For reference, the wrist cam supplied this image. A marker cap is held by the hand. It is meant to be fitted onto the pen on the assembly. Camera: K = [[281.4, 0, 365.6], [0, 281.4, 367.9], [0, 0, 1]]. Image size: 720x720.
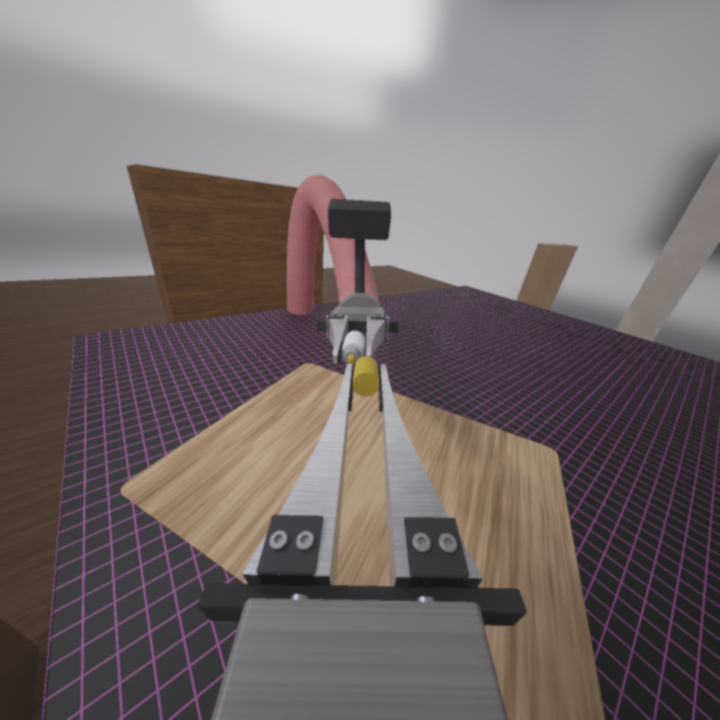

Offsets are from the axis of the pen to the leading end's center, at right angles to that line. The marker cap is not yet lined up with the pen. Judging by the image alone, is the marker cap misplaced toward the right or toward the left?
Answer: Toward the right
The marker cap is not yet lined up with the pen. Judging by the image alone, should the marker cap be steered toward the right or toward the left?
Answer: Toward the left
